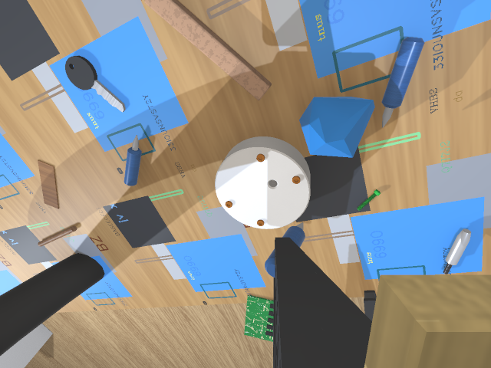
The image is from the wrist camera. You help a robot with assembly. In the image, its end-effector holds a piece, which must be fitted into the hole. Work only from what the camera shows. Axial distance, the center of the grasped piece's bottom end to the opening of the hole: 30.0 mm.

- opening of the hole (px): (272, 184)
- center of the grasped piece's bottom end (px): (302, 222)
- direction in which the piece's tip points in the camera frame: [0.45, -0.32, 0.83]
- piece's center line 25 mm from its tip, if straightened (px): (301, 250)
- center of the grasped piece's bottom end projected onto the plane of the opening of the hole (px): (303, 197)
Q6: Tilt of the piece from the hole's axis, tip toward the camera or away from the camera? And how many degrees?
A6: away, 9°
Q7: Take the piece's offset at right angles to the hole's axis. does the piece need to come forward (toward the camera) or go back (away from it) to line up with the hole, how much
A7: forward, 7.9 mm
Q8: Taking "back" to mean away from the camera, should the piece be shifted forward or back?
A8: forward
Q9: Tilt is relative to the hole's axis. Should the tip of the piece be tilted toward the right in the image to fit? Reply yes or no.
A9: no
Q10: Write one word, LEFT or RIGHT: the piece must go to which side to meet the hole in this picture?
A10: LEFT
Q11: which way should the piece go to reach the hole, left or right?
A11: left
